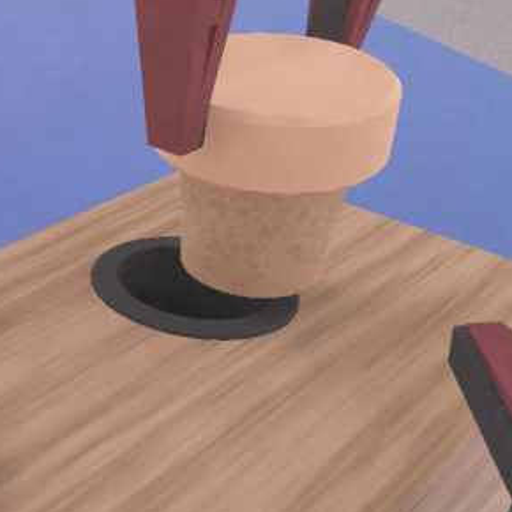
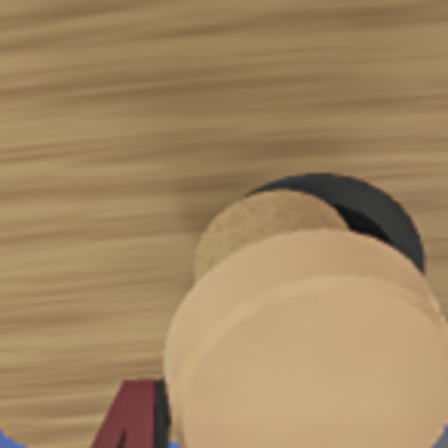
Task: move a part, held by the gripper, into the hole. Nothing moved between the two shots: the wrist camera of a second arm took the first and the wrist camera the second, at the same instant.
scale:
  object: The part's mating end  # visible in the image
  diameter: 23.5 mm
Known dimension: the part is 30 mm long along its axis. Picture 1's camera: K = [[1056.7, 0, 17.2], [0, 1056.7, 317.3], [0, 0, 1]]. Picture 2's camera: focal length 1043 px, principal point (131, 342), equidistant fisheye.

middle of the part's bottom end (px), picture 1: (251, 259)
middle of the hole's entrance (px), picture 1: (194, 280)
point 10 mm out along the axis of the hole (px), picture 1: (205, 221)
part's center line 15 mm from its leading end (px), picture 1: (263, 169)
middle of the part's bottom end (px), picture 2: (274, 262)
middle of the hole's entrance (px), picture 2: (313, 279)
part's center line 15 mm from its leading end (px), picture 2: (296, 328)
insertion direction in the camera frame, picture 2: [0.04, -0.60, 0.80]
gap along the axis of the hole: 4.0 mm
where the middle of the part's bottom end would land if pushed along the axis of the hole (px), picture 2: (272, 246)
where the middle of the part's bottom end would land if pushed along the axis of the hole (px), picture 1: (247, 283)
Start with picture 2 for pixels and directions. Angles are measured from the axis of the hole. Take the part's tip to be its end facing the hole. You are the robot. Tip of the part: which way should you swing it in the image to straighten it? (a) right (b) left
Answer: a
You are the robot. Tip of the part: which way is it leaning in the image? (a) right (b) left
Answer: b
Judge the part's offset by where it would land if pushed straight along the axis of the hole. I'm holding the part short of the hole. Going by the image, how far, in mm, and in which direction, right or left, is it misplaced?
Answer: 4.9 mm, left
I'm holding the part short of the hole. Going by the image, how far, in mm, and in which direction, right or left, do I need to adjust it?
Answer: 4.9 mm, right
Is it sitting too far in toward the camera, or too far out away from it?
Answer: Too far in toward the camera
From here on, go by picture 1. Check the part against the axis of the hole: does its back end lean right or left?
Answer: left
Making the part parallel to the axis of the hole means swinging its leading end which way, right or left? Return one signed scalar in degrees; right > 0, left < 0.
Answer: -3
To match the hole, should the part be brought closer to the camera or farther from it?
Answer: Closer
